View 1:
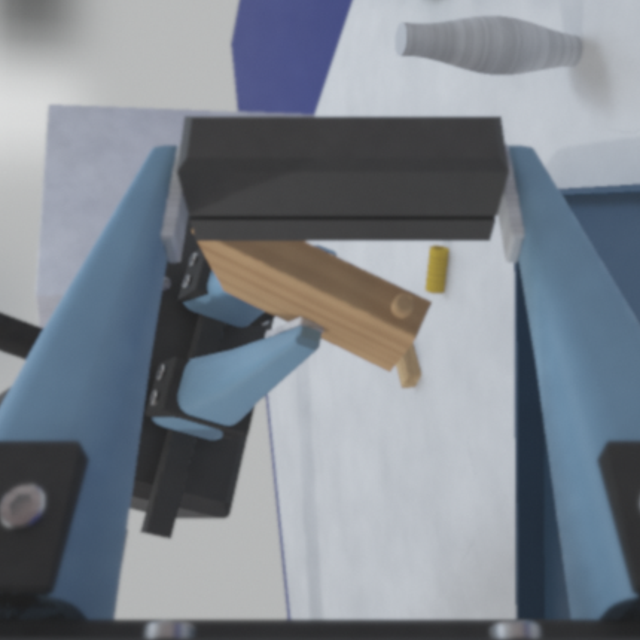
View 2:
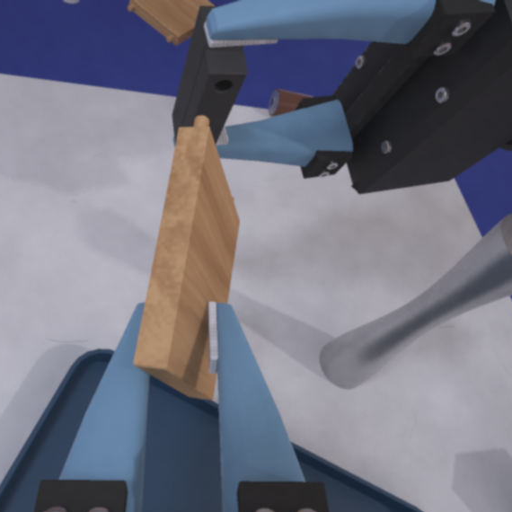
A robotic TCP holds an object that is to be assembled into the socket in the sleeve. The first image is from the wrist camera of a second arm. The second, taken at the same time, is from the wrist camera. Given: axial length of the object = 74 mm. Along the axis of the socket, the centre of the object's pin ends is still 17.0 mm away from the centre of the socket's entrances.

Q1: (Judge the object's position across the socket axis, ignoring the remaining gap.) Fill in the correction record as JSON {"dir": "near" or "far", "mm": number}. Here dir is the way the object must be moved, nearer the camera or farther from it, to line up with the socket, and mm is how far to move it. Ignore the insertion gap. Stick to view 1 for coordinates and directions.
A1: {"dir": "near", "mm": 0.7}
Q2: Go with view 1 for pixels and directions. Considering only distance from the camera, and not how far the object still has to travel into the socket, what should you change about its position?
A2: Move it closer to the camera
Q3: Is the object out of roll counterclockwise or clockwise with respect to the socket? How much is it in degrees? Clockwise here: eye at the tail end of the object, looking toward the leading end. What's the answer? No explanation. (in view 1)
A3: 25° counterclockwise
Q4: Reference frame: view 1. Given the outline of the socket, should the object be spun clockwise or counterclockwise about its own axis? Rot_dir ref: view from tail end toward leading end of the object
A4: clockwise
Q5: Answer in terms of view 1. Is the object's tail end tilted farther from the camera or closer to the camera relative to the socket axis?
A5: farther
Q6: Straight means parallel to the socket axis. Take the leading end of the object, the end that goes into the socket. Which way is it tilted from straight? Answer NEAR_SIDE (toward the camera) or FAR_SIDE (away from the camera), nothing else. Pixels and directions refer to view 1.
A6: NEAR_SIDE
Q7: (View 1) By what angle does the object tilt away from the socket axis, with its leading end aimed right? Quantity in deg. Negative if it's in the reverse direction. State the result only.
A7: 1
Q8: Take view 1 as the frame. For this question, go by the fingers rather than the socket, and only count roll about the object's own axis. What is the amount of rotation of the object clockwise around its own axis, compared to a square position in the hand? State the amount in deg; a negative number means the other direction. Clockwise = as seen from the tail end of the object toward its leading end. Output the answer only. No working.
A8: -15
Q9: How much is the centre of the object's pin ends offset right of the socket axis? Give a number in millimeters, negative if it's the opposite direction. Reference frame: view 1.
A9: -6.8
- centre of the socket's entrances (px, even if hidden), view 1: (342, 215)
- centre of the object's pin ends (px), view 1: (310, 257)
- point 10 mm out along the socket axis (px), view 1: (342, 242)
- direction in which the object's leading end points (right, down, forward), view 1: [0.03, -0.33, -0.94]
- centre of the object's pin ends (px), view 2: (217, 162)
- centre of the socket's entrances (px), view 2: (207, 126)
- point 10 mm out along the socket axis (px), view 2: (211, 153)
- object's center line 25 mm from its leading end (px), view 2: (205, 232)
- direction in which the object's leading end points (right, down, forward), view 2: [0.16, -0.96, 0.24]
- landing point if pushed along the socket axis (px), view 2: (210, 115)
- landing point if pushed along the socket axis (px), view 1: (307, 213)
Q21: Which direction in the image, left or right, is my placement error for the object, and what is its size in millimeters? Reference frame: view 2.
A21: Right, 1.6 mm
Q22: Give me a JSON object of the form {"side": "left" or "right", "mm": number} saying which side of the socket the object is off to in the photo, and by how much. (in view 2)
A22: {"side": "right", "mm": 1.6}
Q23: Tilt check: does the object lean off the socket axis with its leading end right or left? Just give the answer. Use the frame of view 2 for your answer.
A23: right
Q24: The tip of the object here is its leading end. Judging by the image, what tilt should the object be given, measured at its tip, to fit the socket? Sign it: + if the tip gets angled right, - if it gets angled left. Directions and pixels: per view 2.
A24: -15°
